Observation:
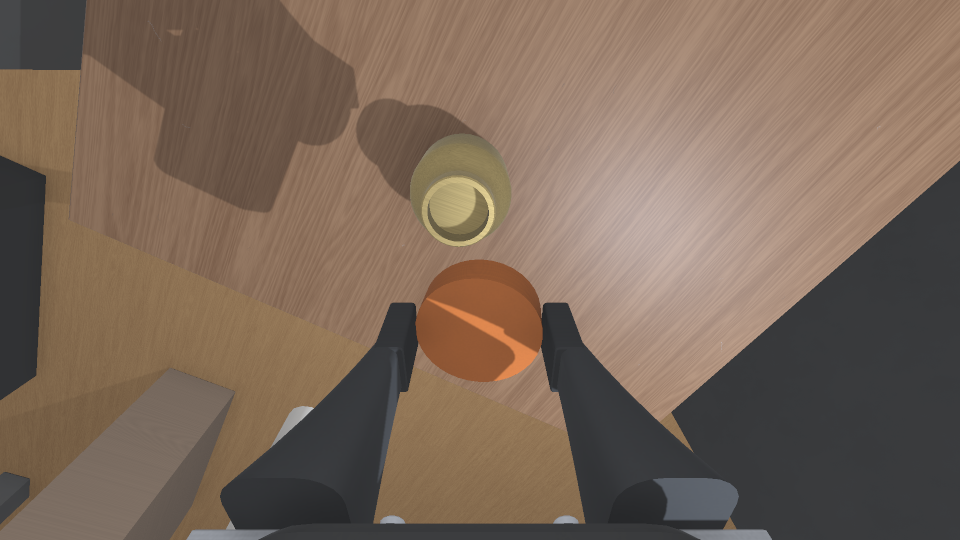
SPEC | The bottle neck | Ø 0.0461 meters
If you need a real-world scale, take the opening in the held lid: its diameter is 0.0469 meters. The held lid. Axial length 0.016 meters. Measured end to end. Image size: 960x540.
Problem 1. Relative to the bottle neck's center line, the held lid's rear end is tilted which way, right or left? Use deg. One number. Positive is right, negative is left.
-5.4
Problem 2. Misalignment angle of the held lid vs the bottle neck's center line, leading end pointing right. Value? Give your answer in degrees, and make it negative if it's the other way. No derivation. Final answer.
+5.4
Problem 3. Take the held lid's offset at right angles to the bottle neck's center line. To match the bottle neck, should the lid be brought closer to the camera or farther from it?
Closer
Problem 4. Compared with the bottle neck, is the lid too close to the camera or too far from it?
Too far
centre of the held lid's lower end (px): [481, 311]
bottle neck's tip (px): [458, 213]
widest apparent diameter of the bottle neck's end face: 72 px
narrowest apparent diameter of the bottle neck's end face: 68 px
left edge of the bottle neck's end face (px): [422, 210]
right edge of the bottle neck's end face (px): [494, 215]
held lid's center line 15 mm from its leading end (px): [478, 332]
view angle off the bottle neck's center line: 19.4 deg
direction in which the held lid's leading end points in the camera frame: [0.09, -0.47, 0.88]
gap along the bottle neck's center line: 82 mm
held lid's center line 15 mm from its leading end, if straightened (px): [482, 332]
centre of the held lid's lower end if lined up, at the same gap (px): [448, 277]
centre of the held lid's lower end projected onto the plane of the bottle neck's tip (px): [481, 238]
